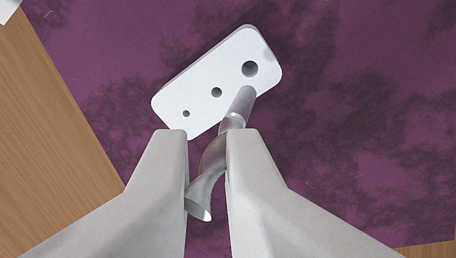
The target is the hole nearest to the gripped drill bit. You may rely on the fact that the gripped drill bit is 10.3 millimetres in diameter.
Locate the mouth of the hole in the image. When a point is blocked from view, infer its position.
(250, 69)
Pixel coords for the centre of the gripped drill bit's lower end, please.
(247, 93)
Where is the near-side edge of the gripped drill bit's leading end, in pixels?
(247, 86)
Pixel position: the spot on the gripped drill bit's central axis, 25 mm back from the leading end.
(240, 109)
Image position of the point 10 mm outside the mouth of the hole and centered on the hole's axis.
(250, 73)
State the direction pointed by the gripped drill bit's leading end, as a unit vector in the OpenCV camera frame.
[0.21, -0.44, 0.88]
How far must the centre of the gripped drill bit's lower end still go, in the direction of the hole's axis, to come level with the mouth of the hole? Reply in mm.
Unclear from nearly end-on: about 16 to 34 mm. A side view would help.
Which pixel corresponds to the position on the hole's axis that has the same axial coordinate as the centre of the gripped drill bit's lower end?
(250, 81)
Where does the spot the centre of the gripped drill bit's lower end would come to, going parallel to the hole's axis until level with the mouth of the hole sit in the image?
(247, 79)
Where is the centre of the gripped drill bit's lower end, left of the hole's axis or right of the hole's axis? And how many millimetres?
1 mm left
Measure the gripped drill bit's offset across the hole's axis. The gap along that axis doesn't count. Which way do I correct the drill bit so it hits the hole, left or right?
right
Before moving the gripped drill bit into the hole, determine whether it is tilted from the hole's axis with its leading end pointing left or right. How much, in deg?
8.2° right
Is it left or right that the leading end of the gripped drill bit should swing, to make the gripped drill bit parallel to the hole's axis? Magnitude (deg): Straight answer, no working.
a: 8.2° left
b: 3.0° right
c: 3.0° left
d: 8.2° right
a
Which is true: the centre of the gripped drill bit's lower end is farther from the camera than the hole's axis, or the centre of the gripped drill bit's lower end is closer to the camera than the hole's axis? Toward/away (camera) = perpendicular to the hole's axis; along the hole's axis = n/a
farther
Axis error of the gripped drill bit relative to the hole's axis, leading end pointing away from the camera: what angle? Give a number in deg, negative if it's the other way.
0.7
